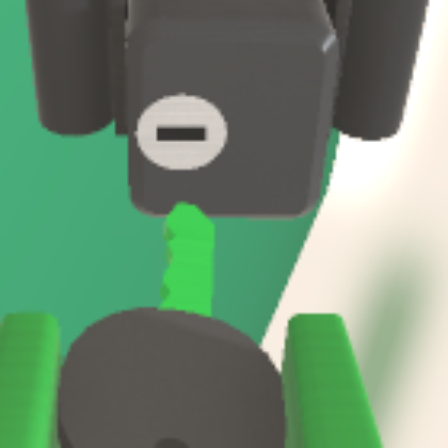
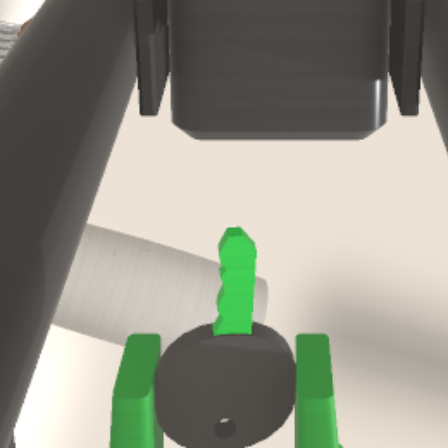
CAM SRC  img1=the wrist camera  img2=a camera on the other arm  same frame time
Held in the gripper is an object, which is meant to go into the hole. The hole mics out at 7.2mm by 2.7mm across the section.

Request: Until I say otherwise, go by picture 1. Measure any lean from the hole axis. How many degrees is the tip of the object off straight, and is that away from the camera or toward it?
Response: 4°, toward the camera
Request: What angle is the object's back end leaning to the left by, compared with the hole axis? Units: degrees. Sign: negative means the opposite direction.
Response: 4
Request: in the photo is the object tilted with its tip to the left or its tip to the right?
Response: right
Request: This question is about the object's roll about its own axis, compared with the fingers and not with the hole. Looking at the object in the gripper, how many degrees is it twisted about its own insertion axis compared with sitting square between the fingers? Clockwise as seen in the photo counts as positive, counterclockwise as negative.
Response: 9°
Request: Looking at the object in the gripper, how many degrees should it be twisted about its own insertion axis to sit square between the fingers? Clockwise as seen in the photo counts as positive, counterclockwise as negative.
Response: -9°
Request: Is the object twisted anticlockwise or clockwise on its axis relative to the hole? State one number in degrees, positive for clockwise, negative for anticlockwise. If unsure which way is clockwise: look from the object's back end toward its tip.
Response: 10
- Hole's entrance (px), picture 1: (181, 133)
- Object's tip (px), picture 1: (185, 211)
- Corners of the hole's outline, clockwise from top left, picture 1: (156, 125), (207, 125), (206, 141), (156, 141)
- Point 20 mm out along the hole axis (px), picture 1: (184, 217)
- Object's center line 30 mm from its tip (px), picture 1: (172, 406)
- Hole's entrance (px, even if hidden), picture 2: (233, 97)
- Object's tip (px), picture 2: (234, 231)
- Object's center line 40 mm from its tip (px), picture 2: (223, 434)
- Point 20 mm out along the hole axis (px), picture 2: (235, 216)
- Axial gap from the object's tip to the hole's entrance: 21 mm
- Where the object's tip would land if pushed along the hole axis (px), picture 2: (233, 102)
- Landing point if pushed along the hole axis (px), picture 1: (182, 121)
